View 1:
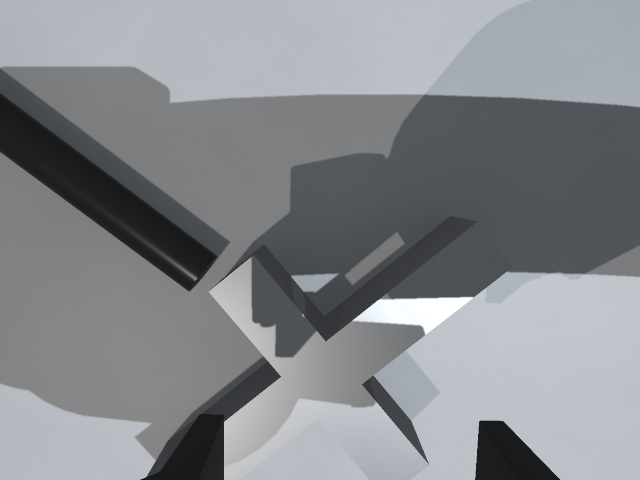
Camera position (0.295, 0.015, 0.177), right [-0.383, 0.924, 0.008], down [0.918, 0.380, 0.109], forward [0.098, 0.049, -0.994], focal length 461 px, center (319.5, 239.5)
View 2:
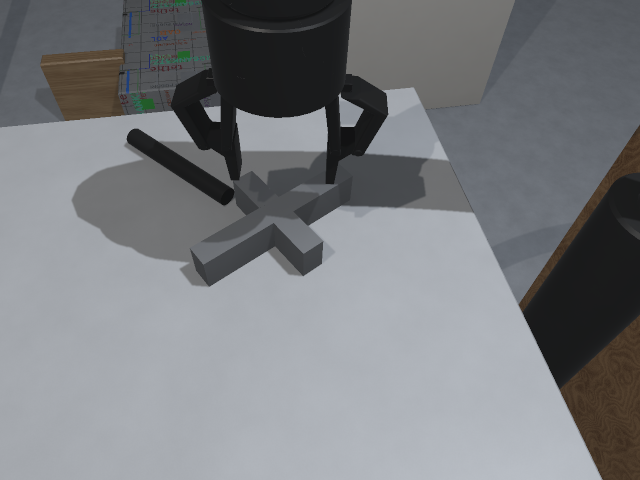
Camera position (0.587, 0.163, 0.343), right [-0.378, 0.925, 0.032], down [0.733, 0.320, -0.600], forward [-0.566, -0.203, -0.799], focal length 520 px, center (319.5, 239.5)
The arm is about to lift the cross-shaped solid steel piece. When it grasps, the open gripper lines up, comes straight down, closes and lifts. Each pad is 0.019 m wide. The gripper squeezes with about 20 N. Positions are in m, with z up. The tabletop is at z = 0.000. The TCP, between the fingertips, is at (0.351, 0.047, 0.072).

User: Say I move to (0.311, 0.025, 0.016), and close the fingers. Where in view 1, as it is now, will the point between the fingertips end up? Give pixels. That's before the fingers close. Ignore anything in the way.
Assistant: (324, 244)

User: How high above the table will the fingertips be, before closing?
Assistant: 0.016 m

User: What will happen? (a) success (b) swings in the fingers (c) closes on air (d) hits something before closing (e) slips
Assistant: d

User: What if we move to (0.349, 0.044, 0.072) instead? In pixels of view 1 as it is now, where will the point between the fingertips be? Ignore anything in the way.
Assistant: (342, 443)

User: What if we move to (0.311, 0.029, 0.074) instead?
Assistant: (345, 278)
